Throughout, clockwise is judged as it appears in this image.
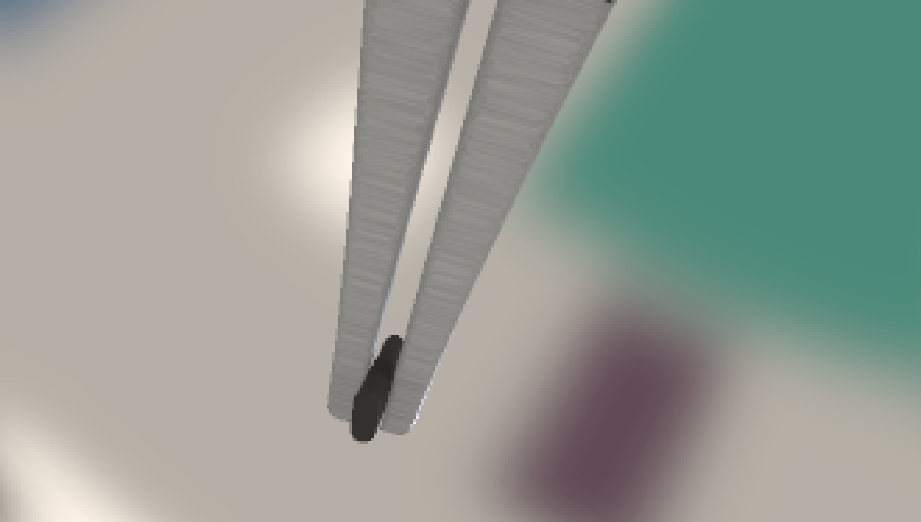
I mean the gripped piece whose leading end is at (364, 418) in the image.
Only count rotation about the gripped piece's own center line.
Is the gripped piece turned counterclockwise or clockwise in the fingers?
Counterclockwise
